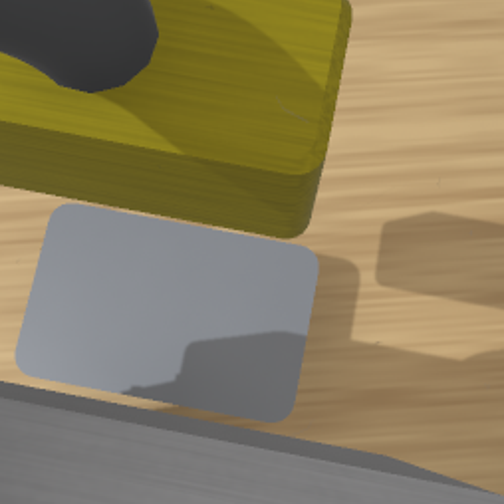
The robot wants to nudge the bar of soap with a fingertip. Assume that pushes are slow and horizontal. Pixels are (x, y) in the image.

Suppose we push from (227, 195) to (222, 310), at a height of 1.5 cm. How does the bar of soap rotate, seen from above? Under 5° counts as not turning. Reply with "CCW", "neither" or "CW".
CW
